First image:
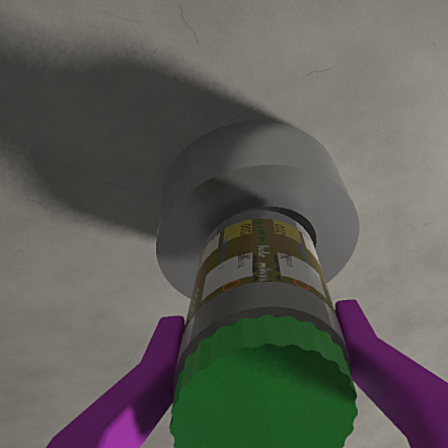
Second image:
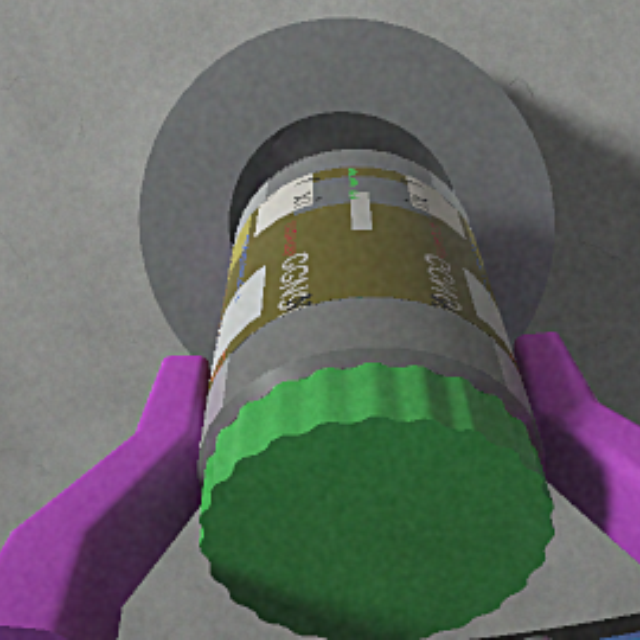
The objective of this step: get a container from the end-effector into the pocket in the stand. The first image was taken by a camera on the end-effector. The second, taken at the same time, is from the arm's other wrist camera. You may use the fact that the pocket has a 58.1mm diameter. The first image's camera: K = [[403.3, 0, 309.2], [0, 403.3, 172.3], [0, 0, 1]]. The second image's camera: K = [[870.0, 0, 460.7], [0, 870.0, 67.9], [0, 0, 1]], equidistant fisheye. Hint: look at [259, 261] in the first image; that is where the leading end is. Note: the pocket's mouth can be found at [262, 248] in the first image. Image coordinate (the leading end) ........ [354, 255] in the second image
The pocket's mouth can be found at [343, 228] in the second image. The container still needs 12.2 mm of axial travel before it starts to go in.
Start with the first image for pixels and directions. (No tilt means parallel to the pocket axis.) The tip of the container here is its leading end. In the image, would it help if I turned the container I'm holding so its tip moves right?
No
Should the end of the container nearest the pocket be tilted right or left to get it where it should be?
left
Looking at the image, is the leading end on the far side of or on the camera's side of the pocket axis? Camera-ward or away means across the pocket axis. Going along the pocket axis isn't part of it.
camera's side
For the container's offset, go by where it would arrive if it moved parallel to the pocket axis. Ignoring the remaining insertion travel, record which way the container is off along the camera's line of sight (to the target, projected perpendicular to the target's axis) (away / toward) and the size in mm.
Toward, 4.8 mm
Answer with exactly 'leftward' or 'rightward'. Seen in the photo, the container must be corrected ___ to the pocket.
rightward
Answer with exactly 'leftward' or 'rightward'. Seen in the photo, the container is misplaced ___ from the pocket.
leftward
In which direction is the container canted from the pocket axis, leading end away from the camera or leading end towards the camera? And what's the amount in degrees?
away, 19°
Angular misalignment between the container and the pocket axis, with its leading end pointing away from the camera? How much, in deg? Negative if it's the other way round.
19
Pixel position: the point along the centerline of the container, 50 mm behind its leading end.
[262, 328]
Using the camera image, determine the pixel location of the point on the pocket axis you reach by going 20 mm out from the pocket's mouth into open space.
[267, 278]
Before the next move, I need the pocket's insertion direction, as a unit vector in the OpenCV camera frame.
[-0.21, -0.58, 0.79]
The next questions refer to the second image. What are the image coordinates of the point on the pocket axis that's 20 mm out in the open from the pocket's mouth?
[336, 243]
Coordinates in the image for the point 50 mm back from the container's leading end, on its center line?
[364, 388]
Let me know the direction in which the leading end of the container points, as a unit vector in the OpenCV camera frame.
[-0.14, -0.30, 0.94]
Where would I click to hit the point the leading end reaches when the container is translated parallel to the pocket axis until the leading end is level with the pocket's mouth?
[357, 245]
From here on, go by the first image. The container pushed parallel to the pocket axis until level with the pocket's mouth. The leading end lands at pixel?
[256, 243]
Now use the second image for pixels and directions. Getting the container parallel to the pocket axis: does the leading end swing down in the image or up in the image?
down
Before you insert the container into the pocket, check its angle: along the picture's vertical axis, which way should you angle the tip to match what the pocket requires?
Down
